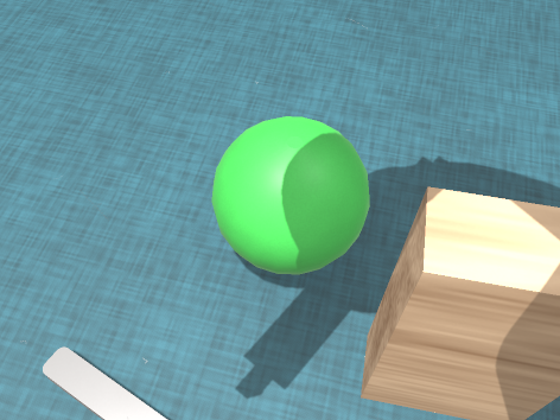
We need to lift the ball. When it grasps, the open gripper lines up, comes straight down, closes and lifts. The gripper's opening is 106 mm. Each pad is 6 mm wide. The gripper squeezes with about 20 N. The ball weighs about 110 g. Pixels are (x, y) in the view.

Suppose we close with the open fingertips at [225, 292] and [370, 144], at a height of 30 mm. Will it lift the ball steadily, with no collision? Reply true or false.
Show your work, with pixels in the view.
Way in: clear.
The fingers overlap it by 39 mm from their tips.
Width at the pads: 68 mm
Once gripped, the pads press on it about 10° from head-on.
Weight: about 110 g
Center of mass: [290, 196], 8 mm horizontally from the middle of where it's gripped
The pads can hold that.
Answer: true
